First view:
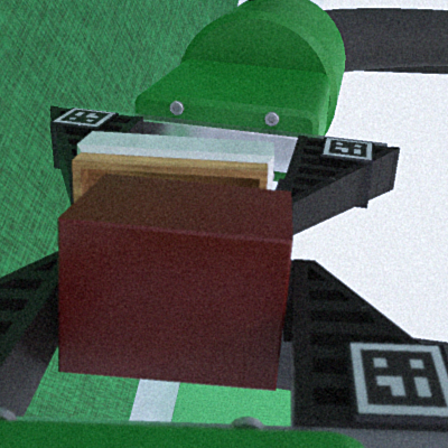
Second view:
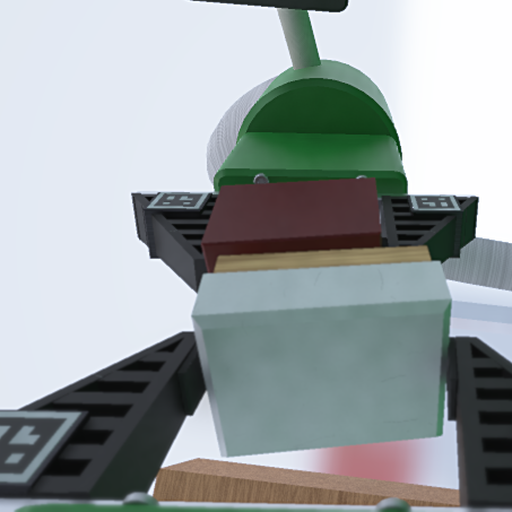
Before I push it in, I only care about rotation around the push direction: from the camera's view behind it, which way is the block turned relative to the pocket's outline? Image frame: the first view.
Clockwise
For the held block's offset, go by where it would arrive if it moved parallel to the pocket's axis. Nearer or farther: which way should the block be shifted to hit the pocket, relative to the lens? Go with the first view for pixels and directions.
Farther
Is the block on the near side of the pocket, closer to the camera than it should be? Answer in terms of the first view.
Yes
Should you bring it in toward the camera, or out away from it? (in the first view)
Out away from it
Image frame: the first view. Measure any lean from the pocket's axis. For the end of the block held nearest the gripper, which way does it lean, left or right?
left
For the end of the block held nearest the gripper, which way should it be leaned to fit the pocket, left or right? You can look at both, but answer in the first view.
right
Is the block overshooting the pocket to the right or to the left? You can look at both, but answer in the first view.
right
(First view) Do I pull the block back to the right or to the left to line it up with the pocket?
left
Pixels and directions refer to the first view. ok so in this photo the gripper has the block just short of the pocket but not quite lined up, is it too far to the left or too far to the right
too far to the right
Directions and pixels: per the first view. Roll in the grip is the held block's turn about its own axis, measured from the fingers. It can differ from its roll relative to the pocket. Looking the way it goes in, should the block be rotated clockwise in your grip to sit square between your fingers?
No
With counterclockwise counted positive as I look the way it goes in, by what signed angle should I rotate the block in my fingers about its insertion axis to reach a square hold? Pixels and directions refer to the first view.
4°
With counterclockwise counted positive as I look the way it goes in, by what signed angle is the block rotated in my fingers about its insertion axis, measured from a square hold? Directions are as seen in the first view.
-4°
